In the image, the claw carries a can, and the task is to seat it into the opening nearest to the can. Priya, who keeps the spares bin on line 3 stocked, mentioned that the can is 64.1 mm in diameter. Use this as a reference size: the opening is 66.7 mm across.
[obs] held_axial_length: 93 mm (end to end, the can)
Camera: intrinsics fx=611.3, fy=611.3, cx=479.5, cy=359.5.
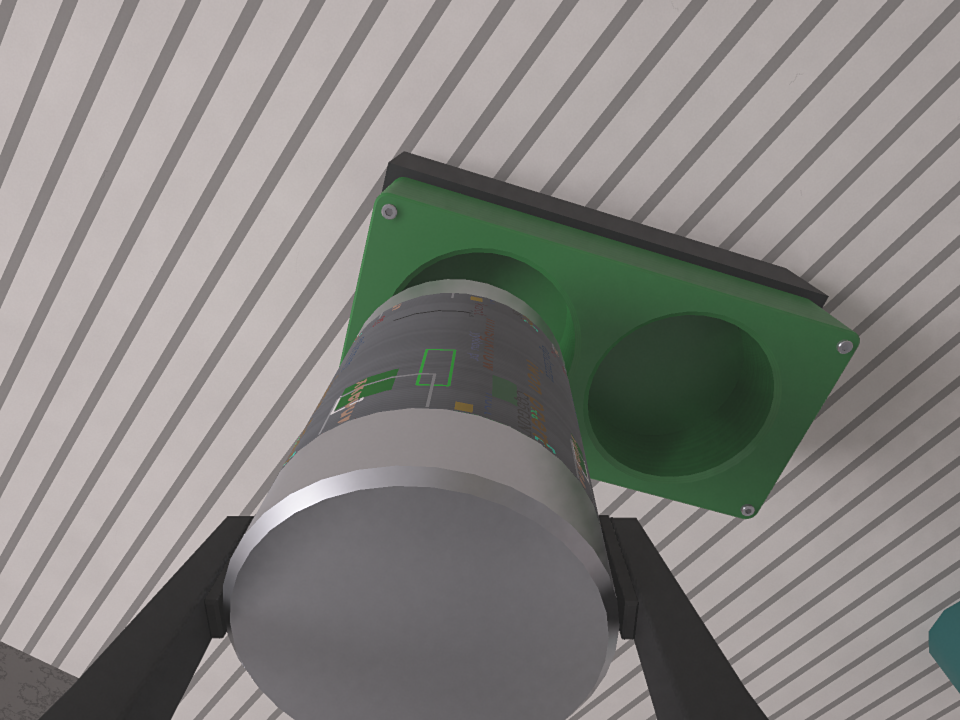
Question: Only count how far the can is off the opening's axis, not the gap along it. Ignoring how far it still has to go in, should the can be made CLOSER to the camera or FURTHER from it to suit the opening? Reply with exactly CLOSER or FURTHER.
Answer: FURTHER
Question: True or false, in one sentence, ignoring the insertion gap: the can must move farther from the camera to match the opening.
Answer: True, it must move farther from the camera.
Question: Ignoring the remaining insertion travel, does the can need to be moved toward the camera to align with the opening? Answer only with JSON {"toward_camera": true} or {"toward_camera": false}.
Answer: {"toward_camera": false}
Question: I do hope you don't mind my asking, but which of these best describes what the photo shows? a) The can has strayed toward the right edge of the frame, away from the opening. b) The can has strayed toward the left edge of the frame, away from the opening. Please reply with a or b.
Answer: b
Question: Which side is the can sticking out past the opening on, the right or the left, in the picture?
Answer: left
